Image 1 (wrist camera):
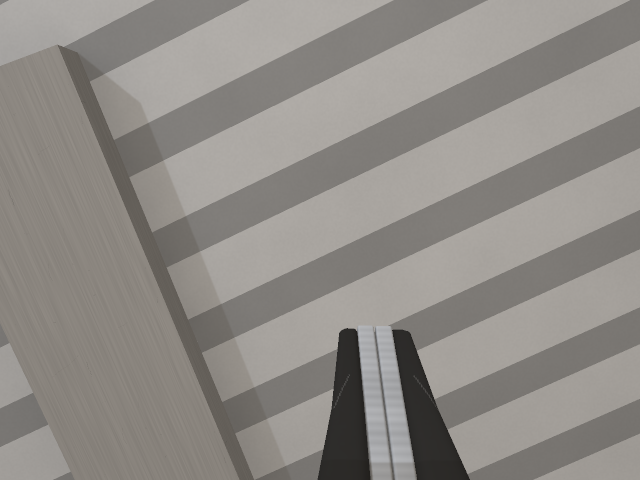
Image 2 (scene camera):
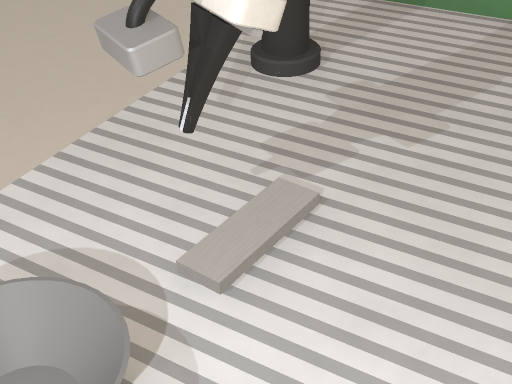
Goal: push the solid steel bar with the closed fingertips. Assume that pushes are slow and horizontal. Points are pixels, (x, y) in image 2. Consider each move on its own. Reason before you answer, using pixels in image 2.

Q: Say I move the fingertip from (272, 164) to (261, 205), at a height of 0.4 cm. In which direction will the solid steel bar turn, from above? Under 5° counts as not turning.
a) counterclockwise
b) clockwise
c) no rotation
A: Center of mass: (252, 230)
Looking along the push, its line passes 0.2 cm left of the center of mass.
The fingertip meets that side 62° from head-on, so it slides along it, and the force ends up left of the center of mass.
That turns it clockwise.
Answer: b

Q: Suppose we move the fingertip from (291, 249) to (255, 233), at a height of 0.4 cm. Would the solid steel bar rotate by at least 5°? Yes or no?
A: Center of mass: (252, 230)
The line of the push goes through the center of mass.
That leaves almost no lever to turn it.
Answer: No

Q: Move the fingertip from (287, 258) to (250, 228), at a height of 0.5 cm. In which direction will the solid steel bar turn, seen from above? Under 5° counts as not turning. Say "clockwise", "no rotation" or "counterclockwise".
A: Center of mass: (252, 230)
Looking along the push, its line passes 0.1 cm right of the center of mass.
That leaves almost no lever to turn it.
Answer: no rotation
